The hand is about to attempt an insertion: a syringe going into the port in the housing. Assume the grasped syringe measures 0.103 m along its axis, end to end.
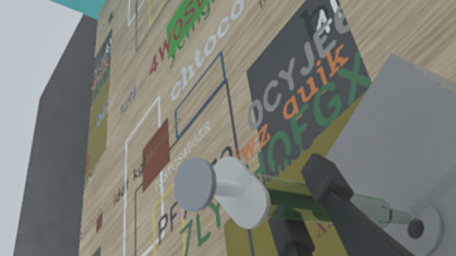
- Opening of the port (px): (415, 228)
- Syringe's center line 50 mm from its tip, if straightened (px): (289, 181)
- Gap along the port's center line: 0.002 m
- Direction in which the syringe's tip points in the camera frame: [0.73, 0.19, 0.66]
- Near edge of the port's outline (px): (423, 231)
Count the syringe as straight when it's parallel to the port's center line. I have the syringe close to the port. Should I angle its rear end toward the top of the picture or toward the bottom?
Top
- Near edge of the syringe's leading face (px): (411, 220)
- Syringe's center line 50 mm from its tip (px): (324, 205)
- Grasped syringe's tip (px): (405, 218)
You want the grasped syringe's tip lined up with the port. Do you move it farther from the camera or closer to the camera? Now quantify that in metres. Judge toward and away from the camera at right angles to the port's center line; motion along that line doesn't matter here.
Closer, 0.003 m
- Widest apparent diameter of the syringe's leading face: 12 px
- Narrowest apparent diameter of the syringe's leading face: 12 px
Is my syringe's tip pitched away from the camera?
Yes.
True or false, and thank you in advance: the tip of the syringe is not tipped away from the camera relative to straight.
False
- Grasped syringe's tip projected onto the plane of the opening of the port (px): (410, 219)
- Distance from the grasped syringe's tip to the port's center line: 0.004 m
